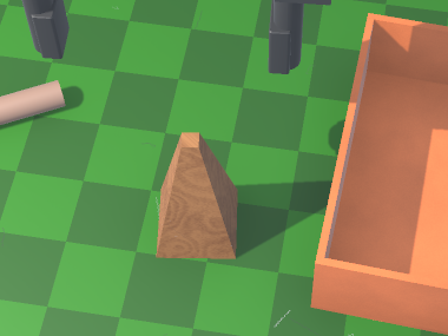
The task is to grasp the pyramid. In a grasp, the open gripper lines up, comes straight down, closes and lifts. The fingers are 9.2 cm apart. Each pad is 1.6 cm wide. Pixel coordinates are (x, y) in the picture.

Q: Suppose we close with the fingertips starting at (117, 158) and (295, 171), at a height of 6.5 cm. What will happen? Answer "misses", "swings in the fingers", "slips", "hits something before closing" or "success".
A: success
